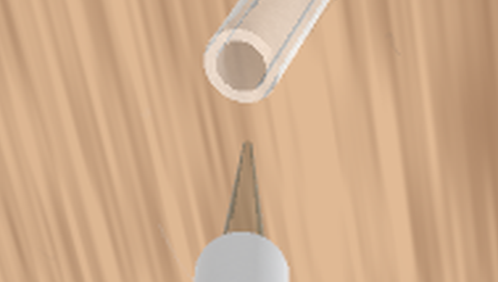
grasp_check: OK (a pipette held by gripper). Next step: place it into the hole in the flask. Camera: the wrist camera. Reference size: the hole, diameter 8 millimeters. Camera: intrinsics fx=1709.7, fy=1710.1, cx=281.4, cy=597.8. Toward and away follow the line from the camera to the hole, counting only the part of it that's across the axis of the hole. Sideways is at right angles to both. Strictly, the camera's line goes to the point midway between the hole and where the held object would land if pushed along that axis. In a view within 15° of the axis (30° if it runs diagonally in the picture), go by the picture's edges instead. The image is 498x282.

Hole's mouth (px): (240, 66)
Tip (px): (247, 145)
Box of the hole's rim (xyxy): [215, 40, 266, 91]
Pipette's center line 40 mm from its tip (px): (242, 255)
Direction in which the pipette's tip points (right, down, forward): [0.00, -0.59, 0.81]

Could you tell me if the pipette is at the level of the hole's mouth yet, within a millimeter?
Yes
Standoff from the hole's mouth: 0.8 mm
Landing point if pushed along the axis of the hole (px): (249, 143)

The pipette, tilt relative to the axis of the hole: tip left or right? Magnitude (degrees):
Left, 10°

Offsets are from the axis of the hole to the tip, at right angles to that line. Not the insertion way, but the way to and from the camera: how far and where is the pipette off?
10.3 mm too far from the camera

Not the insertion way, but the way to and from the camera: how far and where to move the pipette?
10.3 mm closer to the camera

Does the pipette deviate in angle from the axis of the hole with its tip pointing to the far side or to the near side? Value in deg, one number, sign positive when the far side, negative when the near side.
15
